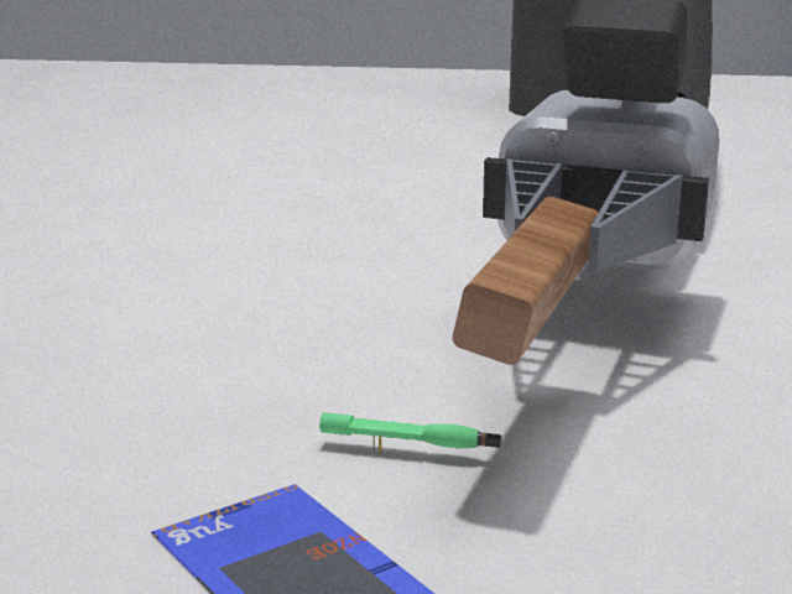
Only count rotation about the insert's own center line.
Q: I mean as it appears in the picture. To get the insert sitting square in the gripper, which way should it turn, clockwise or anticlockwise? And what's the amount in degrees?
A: 11.5° anticlockwise

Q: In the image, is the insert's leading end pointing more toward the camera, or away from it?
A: toward

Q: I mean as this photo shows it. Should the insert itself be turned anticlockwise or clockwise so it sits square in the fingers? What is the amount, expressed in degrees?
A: 11.5° anticlockwise

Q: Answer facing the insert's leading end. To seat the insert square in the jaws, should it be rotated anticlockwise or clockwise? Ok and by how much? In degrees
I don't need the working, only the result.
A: 11.5° anticlockwise
